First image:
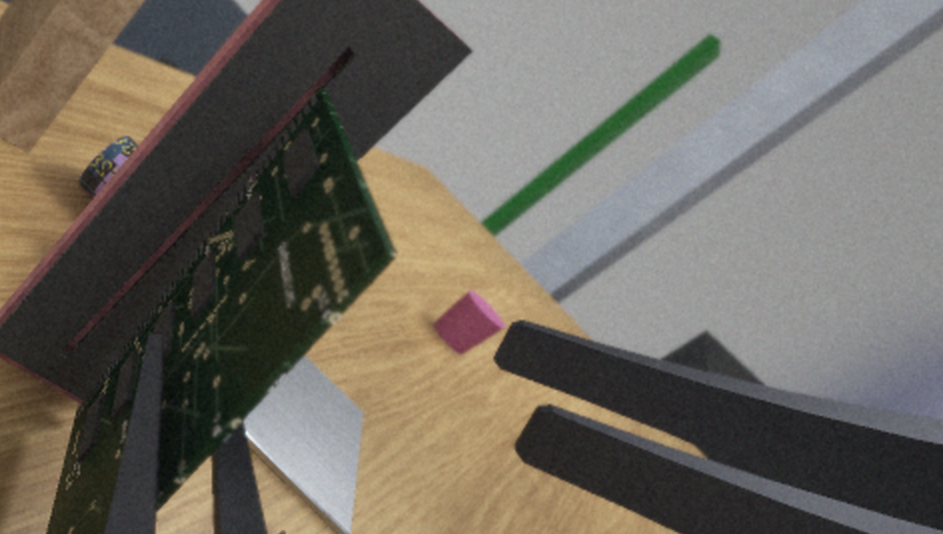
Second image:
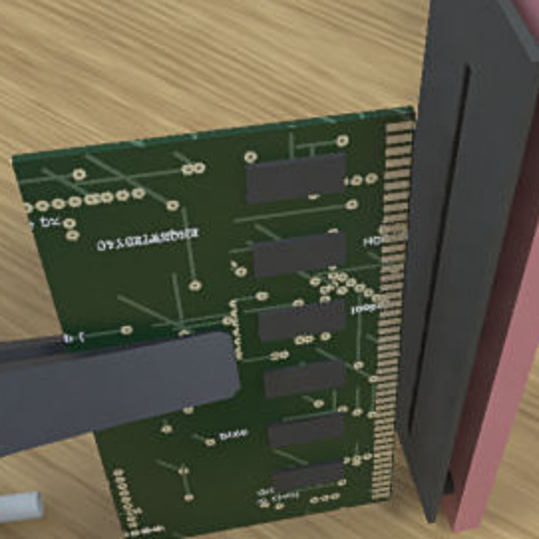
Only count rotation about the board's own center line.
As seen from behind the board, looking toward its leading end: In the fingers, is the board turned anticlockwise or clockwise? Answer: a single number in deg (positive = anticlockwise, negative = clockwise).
-30
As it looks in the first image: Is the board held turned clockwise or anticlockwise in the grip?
clockwise
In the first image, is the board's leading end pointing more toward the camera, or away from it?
away
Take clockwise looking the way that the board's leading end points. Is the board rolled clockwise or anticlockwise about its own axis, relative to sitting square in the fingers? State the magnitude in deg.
clockwise, 30°
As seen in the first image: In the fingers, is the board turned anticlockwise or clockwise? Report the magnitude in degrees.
clockwise, 30°
